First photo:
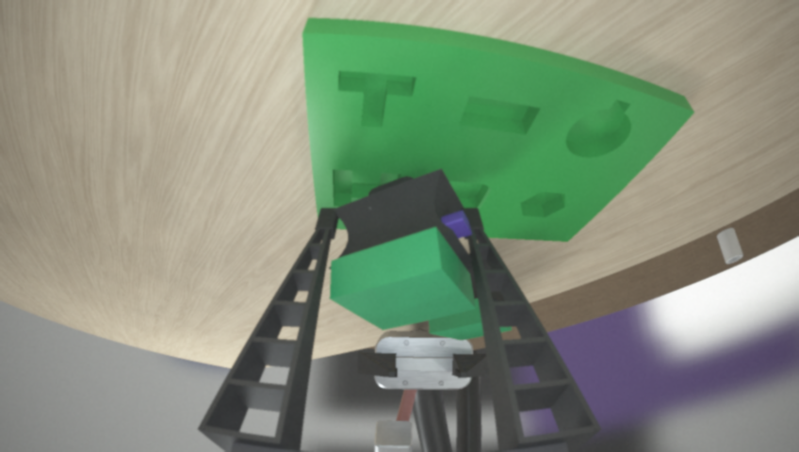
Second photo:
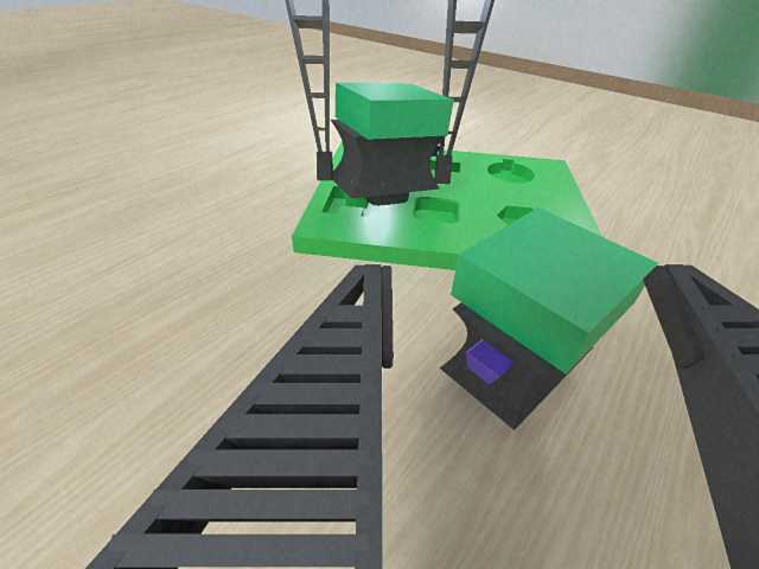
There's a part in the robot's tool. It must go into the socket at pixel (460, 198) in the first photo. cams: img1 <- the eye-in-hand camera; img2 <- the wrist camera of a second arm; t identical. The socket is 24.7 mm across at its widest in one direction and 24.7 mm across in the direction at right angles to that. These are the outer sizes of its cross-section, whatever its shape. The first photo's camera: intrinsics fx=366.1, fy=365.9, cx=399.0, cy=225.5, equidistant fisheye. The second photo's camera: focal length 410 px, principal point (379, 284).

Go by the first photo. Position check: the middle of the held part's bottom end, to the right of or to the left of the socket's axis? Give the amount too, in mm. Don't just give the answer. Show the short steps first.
Tip at (399, 196), socket at (460, 198)
Gap along the axis ≈ 3.3 mm
Pushed straight in, it lands at (399, 190)
Its miss has a component of 60.9 px to the left
Scale that way ≈ 2.04 px/mm
Offset = 60.9 / 2.04 = 29.9 mm
So: left, 29.9 mm
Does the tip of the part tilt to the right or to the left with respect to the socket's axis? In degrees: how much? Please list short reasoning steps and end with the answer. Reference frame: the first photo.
Tip at (399, 196)
50 mm back along its center line: (406, 292)
If it were straight, that would be at (399, 297)
The difference has a component of 7.8 px to the right
At about 2.45 px/mm, that's 7.8 / 2.45 = 3.2 mm
Its back end leans asin(3.2 / 50) = 4° that way, so its tip points to the left
So: left, 4°
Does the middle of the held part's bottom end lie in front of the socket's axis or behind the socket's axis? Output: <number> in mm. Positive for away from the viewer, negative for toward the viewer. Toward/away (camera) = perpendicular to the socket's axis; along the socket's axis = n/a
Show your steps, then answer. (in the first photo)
The first photo: tip at (399, 196), socket at (460, 198)
The second photo: tip at (382, 196), socket at (436, 209)
Let g be the gap along the axis, d the offset away from the first photo's camera, and s the offset to the right in the first photo
s ≈ -29.9 mm
In the first photo it looks -4.0 mm out along the axis: 0.84 g + 0.54 d + 0.05 s = -4.0
In the second photo it looks 3.4 mm out along the axis: 0.87 g - 0.48 d + 0.14 s = 3.4
Solving: g = 3.3 mm, d = -9.8 mm
So: -9.8
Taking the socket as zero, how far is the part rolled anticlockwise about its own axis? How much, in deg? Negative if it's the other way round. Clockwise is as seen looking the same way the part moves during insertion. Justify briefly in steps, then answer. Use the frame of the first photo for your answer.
Across its tip, its midline runs from (378, 203) to (420, 188)
Matched to the socket, that would run from (375, 195) to (422, 197)
So it's rolled about 34° anticlockwise
So: 34
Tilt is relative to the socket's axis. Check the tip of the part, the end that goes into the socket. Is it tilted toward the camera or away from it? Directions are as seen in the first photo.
Away from it
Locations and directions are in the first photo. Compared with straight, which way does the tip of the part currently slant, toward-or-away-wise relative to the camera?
Away from the camera
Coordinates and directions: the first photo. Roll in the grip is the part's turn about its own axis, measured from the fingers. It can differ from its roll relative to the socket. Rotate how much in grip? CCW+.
-26°
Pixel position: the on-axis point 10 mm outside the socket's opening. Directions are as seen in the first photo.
(462, 215)
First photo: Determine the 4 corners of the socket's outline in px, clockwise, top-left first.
(442, 181), (491, 186), (476, 212), (431, 209)
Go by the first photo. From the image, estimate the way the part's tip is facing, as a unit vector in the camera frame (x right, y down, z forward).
[-0.06, -0.81, 0.58]
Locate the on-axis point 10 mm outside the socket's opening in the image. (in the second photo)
(439, 193)
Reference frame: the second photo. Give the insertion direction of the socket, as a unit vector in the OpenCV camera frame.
[-0.03, 0.75, 0.66]
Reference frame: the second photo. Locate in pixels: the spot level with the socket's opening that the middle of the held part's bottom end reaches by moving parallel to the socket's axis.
(382, 201)
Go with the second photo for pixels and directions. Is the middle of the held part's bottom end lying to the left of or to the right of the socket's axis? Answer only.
left
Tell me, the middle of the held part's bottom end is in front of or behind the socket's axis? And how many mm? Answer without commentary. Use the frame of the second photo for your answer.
behind, 3.4 mm
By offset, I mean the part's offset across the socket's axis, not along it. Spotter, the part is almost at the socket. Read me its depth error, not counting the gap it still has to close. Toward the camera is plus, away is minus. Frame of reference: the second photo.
-3.4 mm
